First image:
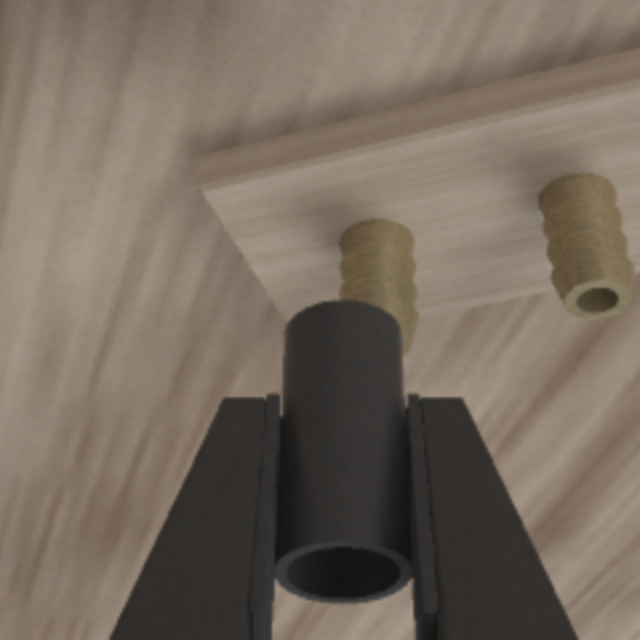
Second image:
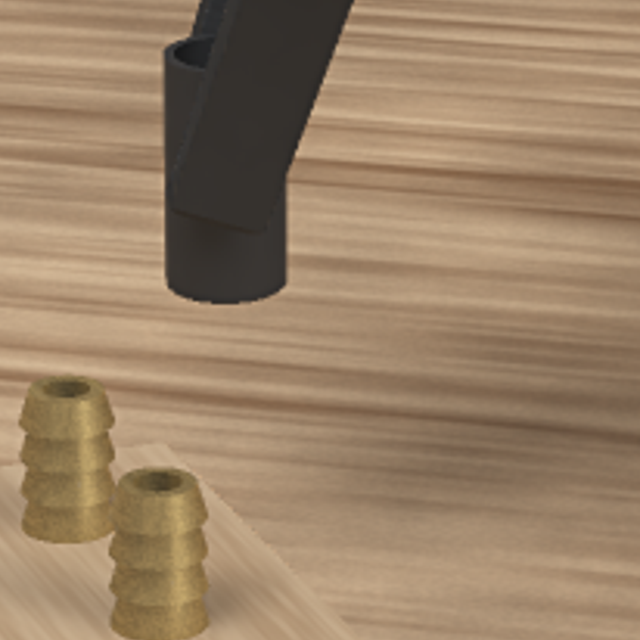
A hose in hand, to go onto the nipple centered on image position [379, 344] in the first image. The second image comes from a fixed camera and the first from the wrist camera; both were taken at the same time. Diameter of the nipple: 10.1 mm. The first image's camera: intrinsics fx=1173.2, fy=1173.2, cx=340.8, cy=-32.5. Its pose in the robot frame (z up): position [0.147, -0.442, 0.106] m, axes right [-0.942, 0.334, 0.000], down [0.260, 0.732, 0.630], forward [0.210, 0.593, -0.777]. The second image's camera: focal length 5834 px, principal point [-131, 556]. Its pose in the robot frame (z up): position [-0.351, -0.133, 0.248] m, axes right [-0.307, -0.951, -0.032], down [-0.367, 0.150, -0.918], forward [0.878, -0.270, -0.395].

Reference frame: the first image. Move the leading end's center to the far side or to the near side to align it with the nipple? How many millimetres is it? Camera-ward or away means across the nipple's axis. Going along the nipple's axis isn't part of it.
far side, 17 mm
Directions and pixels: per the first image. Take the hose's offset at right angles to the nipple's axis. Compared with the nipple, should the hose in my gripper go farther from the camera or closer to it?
It should go farther from the camera.
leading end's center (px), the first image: [343, 332]
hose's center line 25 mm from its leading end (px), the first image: [343, 569]
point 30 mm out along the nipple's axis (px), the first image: [387, 597]
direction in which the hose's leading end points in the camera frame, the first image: [0.00, -0.63, 0.78]
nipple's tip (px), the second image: [66, 388]
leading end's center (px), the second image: [226, 283]
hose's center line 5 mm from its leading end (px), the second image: [226, 238]
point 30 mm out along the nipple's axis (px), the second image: [60, 117]
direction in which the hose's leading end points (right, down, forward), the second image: [0.03, 0.92, 0.40]
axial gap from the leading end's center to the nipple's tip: 10 mm
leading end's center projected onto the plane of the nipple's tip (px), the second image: [227, 369]
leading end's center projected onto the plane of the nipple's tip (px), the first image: [342, 259]
